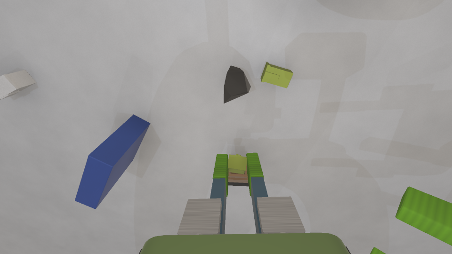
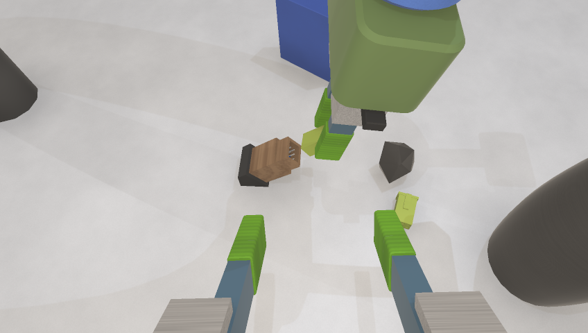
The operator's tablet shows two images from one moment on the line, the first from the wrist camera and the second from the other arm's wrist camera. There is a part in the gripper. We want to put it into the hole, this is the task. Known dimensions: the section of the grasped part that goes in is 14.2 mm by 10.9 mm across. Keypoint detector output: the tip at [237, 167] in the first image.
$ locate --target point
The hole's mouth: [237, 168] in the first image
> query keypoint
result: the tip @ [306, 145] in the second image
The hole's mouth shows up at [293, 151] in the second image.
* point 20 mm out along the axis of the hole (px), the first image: [237, 164]
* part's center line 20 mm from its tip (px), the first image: [237, 163]
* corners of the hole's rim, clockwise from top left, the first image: [230, 162], [245, 163], [244, 174], [230, 173]
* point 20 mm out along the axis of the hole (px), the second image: [314, 143]
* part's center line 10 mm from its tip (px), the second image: [316, 140]
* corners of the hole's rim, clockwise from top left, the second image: [289, 140], [299, 146], [298, 162], [288, 156]
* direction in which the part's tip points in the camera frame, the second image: [-0.76, 0.28, 0.58]
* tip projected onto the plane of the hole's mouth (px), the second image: [292, 150]
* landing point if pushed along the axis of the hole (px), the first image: [237, 169]
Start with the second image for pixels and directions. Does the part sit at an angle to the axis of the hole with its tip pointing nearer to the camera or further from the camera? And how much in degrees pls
0°
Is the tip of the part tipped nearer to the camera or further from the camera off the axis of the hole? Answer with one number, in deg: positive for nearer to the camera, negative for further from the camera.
0
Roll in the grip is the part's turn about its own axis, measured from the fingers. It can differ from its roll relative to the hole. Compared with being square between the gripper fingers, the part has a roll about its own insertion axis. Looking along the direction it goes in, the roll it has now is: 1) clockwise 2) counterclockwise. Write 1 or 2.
1
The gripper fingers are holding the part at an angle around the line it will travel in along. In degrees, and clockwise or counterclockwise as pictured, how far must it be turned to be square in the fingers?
11 degrees, counterclockwise
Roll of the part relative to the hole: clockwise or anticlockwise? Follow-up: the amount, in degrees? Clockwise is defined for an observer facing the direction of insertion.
clockwise, 7°
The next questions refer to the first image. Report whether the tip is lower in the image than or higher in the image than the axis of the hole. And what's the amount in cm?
lower, 0.15 cm
